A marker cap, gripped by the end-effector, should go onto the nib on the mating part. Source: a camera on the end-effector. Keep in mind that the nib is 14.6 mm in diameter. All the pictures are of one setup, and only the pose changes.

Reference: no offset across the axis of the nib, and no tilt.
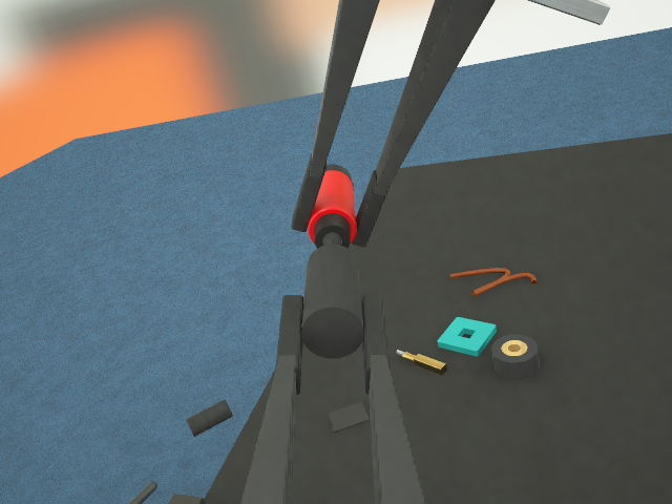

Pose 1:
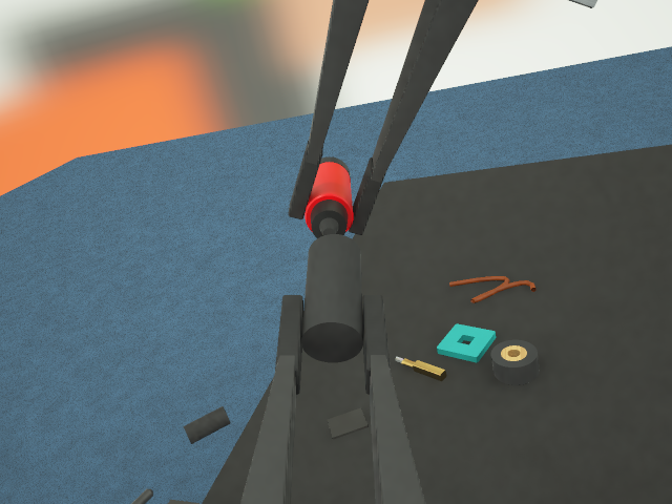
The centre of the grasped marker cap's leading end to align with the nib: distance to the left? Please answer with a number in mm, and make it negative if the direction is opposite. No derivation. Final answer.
2.0

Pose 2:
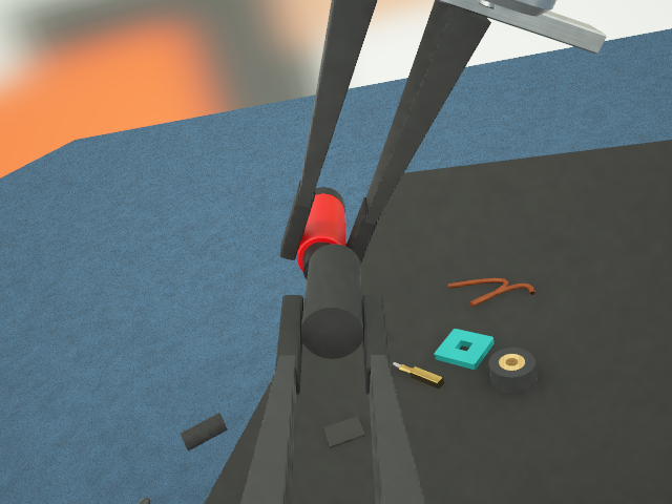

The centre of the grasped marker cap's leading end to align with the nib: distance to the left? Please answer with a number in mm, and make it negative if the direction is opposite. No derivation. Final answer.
4.6

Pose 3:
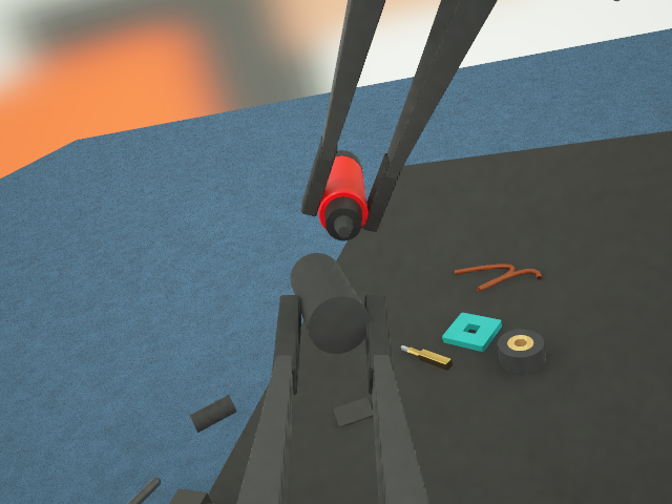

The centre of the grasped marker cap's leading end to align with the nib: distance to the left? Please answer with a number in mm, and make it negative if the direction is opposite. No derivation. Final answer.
-9.9

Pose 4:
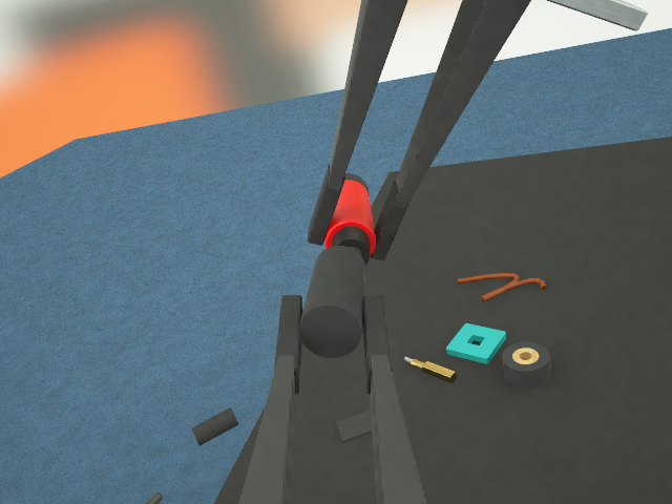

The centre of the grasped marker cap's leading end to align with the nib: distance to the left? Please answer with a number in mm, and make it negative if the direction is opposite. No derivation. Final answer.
-4.2

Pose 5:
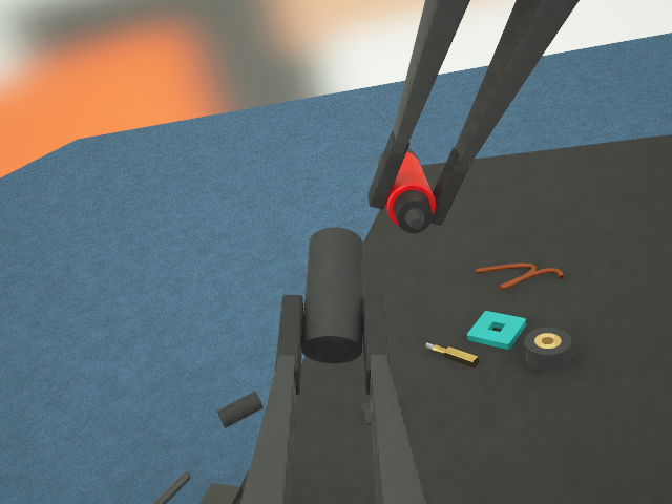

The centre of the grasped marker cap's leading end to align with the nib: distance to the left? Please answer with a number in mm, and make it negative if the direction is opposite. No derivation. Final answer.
-28.6

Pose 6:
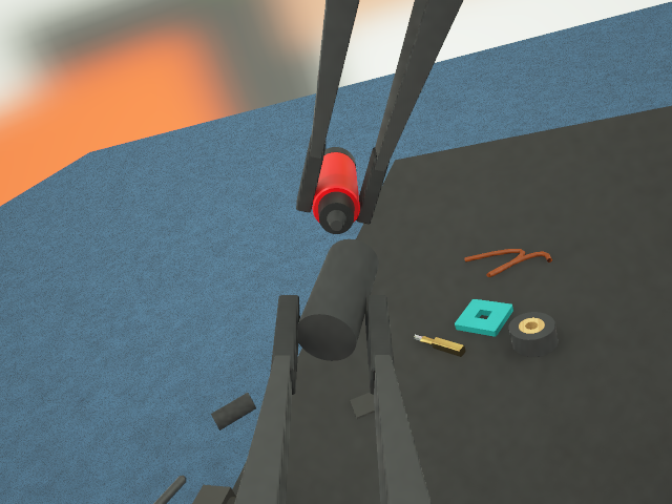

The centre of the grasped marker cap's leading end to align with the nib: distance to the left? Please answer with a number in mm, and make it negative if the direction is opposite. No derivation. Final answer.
5.3

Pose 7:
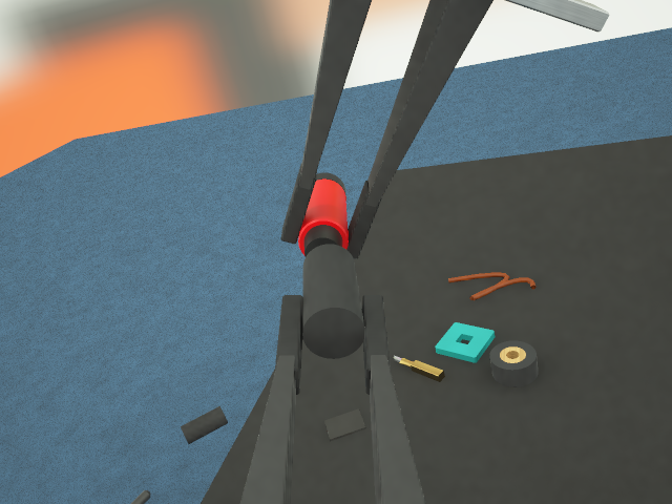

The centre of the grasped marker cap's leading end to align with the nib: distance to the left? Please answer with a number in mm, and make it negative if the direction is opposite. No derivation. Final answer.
2.2
